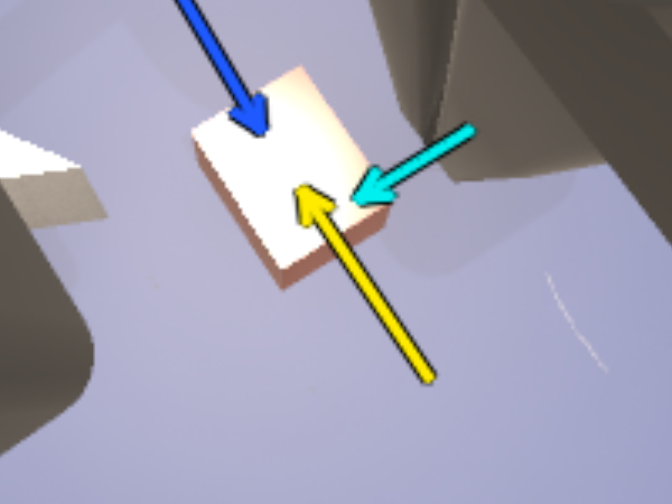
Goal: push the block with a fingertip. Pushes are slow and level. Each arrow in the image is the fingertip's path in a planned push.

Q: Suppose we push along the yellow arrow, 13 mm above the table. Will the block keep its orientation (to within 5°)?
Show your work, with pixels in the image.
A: The push goes from (428, 377) to (303, 192).
In the image, it goes mostly up.
The center of mass is at (290, 181). Projected to the push's height, it's at (291, 173).
The push's line passes through the center of mass.
Pushing up, through the center of mass, slides it with almost no turn.
Answer: Yes
